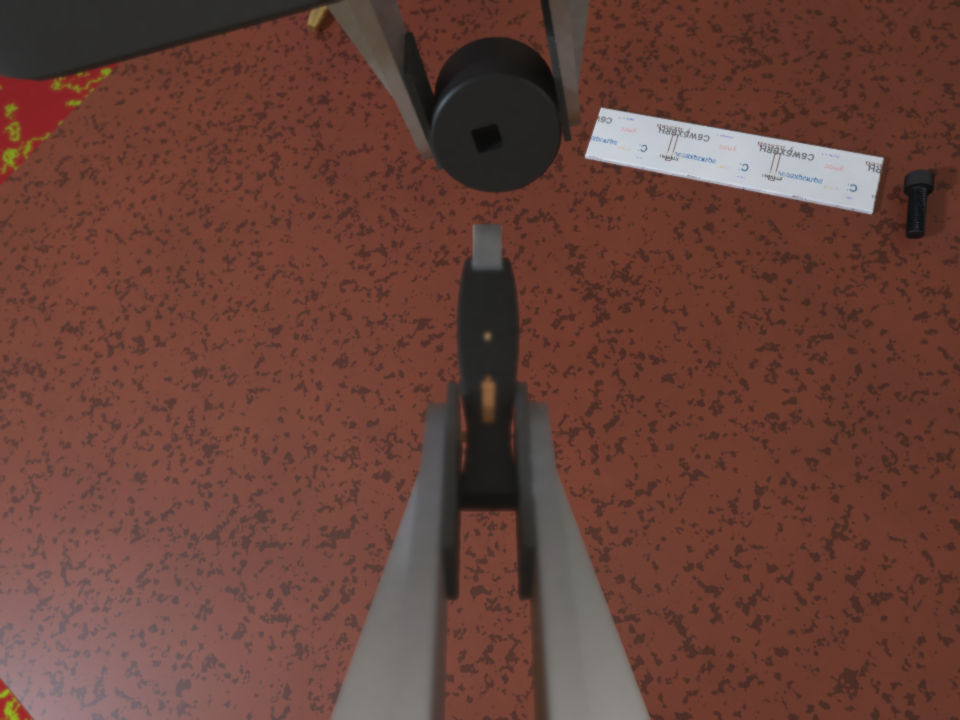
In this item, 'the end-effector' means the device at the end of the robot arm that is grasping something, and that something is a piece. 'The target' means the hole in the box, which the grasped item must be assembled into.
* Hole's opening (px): (487, 138)
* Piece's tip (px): (487, 234)
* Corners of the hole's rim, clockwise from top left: (470, 130), (496, 122), (504, 146), (478, 153)
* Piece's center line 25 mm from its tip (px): (488, 343)
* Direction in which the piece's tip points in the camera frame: [0.00, -0.76, 0.64]
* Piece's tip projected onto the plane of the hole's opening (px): (486, 145)
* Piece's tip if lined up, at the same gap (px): (488, 227)

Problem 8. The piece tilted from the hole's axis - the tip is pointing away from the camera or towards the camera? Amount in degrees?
1° towards

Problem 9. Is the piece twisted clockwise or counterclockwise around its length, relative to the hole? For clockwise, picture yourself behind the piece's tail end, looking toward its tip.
Clockwise

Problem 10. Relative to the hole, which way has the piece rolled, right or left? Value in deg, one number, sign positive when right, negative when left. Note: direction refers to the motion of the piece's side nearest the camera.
17

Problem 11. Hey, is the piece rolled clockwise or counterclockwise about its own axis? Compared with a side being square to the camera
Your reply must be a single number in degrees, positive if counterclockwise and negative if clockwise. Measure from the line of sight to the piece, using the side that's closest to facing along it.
0

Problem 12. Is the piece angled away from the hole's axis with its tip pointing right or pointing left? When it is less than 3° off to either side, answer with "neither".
neither

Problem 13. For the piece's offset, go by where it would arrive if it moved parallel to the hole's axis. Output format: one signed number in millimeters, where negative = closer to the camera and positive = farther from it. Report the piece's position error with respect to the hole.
1

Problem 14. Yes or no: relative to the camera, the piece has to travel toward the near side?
Yes
